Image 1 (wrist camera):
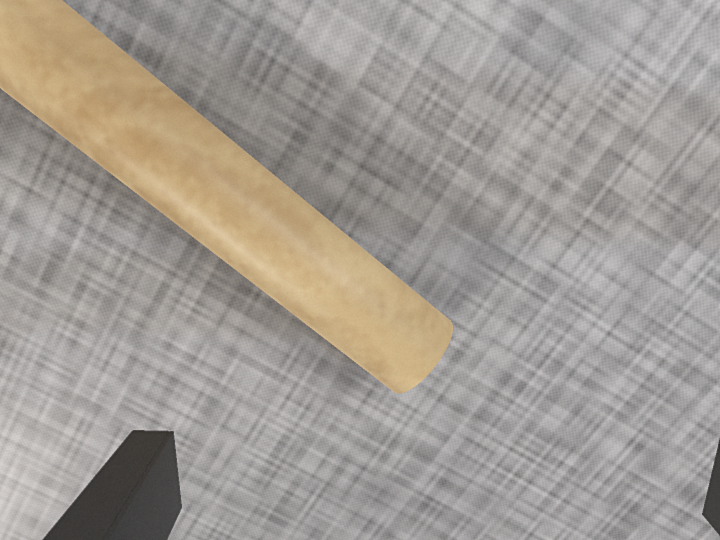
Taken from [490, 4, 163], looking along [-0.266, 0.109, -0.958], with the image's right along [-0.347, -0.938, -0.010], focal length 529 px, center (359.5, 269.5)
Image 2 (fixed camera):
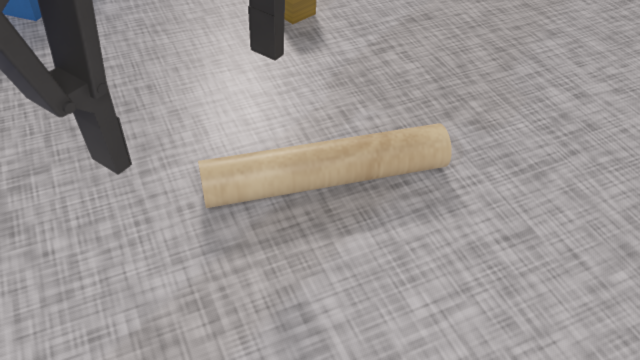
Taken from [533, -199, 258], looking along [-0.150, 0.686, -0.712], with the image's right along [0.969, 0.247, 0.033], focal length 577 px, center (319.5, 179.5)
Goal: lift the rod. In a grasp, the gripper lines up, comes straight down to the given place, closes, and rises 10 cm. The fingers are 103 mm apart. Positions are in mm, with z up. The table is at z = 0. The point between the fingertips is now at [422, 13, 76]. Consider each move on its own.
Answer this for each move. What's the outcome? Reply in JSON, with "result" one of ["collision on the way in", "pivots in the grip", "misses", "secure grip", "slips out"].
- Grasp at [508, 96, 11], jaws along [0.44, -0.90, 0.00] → {"result": "secure grip"}
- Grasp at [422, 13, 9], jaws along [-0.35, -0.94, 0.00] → {"result": "slips out"}
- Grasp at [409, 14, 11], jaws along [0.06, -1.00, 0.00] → {"result": "slips out"}
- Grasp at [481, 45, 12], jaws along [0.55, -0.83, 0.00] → {"result": "secure grip"}
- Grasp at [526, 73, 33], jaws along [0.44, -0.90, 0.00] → {"result": "misses"}
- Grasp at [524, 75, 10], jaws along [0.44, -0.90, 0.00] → {"result": "secure grip"}
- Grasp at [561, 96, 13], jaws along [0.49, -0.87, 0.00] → {"result": "misses"}
